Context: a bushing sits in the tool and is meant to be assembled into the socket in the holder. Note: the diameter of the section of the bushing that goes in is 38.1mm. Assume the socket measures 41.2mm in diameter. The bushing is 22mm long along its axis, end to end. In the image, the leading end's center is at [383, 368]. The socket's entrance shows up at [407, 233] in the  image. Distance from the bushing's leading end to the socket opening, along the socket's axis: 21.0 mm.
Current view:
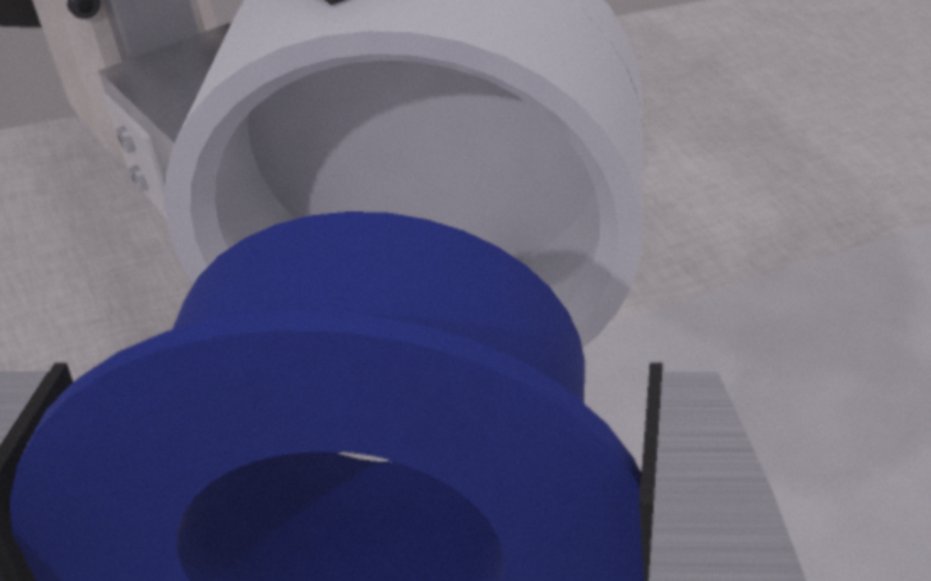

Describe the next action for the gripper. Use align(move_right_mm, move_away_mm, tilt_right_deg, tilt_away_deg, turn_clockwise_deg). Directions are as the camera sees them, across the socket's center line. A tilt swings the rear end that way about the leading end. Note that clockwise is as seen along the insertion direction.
align(-0.6, 1.0, 0, 0, 0)
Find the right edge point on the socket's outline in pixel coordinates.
[594, 270]
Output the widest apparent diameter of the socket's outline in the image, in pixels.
392 px
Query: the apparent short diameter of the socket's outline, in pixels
293 px
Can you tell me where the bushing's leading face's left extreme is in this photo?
[176, 331]
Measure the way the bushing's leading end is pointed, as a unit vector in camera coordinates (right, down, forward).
[-0.03, -0.59, 0.81]
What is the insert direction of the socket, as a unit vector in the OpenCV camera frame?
[-0.03, -0.59, 0.81]
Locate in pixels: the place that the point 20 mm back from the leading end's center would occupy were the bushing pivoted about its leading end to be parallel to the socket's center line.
[346, 543]
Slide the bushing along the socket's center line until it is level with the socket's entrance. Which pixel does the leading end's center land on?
[414, 227]
